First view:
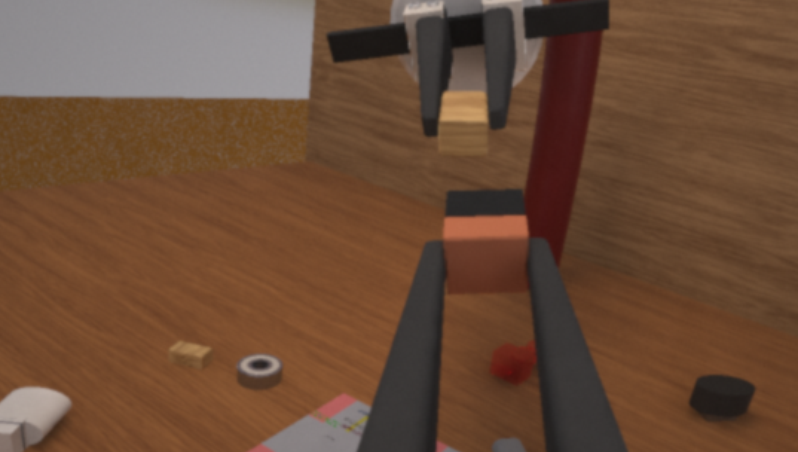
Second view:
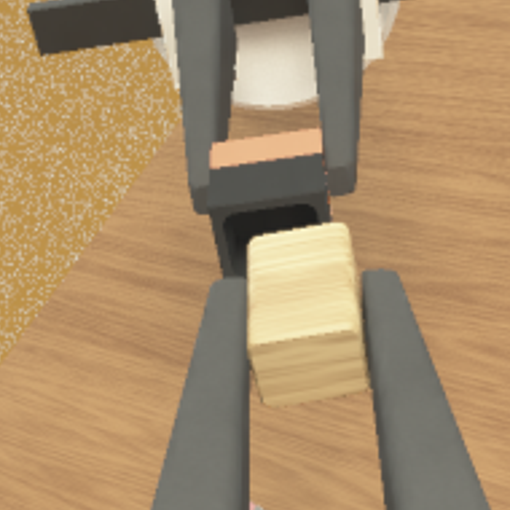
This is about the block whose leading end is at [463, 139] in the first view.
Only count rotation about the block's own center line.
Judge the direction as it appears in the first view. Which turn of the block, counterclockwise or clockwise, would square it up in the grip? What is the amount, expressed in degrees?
7.9° counterclockwise
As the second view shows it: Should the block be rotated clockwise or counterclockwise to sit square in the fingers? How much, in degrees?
7.9° clockwise
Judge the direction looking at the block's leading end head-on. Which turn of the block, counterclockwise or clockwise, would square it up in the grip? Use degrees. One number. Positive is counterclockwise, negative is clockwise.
7.9
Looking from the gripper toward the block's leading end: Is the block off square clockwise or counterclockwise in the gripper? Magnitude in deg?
7.9° counterclockwise
